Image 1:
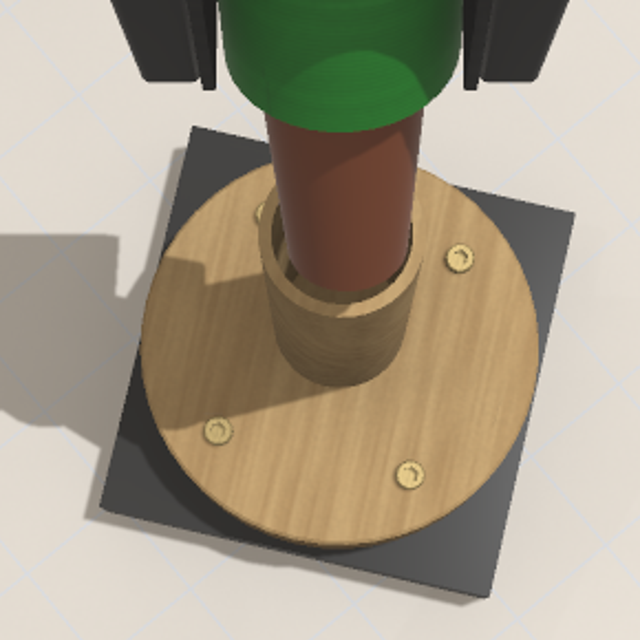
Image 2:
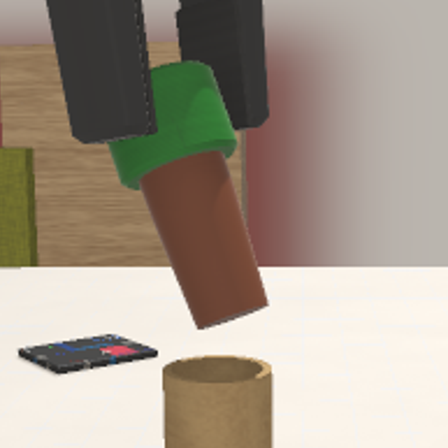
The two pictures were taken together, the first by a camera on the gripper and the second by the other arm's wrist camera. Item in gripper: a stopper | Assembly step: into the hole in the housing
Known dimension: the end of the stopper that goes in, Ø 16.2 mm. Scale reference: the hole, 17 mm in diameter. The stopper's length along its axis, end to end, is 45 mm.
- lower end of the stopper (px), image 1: (347, 242)
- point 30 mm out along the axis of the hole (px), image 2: (214, 205)
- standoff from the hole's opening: 10.0 mm
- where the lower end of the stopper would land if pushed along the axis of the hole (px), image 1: (346, 264)
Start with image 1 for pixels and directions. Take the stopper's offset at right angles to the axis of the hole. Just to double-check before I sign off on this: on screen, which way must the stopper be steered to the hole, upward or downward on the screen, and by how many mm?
Upward, 3.7 mm
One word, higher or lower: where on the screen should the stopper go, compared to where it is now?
higher
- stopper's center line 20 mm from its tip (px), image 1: (344, 116)
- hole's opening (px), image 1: (342, 234)
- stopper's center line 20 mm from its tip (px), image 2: (196, 213)
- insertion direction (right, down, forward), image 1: [-0.01, 0.07, 1.00]
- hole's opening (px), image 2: (217, 368)
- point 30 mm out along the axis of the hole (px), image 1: (344, 154)
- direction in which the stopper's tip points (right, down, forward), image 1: [0.02, 0.48, 0.88]
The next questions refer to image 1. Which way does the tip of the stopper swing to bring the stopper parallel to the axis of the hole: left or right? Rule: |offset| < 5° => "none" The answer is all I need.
none
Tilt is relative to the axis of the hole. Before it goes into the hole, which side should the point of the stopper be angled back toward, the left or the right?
It should be angled back toward the left.
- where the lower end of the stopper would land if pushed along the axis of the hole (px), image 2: (233, 371)
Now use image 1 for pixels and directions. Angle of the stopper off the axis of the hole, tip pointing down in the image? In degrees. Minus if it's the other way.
24.3
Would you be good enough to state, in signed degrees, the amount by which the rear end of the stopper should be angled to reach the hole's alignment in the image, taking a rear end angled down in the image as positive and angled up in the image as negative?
+24.3°
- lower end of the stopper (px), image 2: (233, 317)
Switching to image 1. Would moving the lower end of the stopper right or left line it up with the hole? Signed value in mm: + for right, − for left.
-0.5
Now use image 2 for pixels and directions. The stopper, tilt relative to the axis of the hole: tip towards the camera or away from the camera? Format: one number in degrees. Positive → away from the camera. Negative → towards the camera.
-16.3
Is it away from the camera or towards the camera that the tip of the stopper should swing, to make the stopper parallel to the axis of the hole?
away
